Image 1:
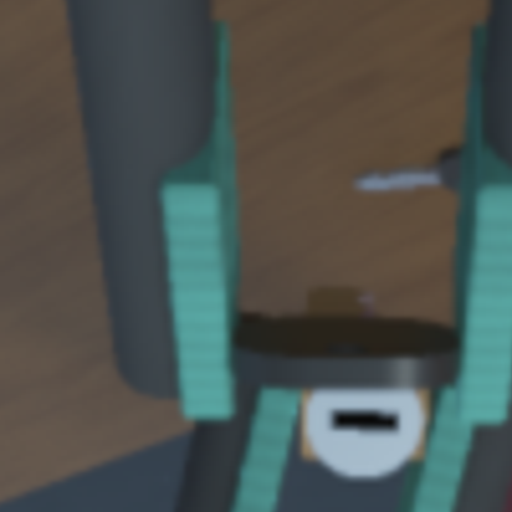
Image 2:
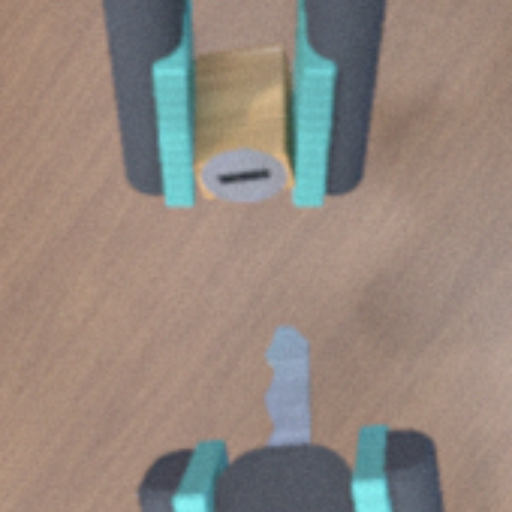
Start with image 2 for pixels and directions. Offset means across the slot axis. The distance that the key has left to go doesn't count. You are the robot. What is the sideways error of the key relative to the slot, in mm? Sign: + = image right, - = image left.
+6.2 mm

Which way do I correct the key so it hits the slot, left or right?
left

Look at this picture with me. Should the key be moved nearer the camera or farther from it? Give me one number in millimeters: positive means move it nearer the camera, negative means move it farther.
+17.3 mm

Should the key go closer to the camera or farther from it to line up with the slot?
Closer

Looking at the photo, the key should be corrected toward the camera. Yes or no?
Yes
